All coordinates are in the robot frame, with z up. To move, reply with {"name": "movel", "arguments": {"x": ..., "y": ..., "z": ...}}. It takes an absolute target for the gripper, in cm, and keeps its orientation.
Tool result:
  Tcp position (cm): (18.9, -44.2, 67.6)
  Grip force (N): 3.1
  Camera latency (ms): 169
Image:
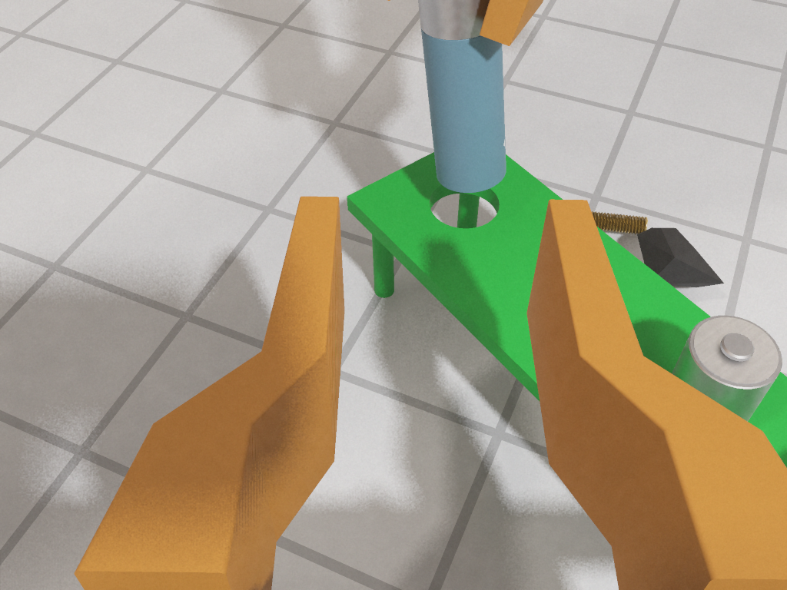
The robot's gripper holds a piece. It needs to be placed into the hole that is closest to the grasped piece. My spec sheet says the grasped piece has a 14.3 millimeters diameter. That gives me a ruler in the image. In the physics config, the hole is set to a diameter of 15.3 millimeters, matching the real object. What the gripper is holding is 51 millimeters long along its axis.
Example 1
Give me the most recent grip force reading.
3.1 N

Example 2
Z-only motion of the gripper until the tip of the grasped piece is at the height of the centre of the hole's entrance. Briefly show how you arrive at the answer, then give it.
Now at (18.9, -44.2, 67.6)
Move by (0.0, 0.0, -1.1)
x: 18.9 + 0.0 = 18.9
y: -44.2 + 0.0 = -44.2
z: 67.6 - 1.1 = 66.5
Final answer: {"name": "movel", "arguments": {"x": 18.9, "y": -44.2, "z": 66.5}}

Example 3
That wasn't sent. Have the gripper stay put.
{"name": "movel", "arguments": {"x": 18.9, "y": -44.2, "z": 67.6}}
